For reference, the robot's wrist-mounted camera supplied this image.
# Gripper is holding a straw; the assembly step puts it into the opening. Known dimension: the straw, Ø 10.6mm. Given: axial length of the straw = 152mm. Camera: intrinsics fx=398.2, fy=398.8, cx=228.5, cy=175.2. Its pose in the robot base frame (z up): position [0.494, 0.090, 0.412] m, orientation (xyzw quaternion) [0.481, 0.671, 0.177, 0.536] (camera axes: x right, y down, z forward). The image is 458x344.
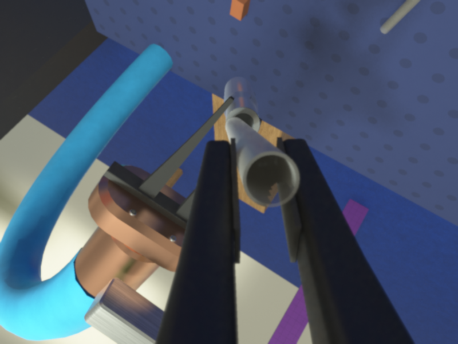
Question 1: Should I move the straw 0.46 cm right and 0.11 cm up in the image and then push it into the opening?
Not yet. Swing the straw's tail end 10 degrees down in the image, pivoting on its tip. Then make that move, and slide it straight in.

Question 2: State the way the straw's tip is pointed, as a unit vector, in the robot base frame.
[0.79, -0.39, -0.48]

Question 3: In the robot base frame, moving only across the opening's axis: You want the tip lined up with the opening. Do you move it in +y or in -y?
+y

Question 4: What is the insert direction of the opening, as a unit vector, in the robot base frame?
[0.67, -0.42, -0.60]
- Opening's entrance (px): [243, 124]
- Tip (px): [234, 126]
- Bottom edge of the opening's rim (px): [242, 135]
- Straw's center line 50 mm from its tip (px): [239, 134]
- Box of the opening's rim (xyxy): [231, 113, 254, 135]
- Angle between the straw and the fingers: 29 degrees
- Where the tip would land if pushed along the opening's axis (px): [234, 126]
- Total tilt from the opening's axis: 10 degrees
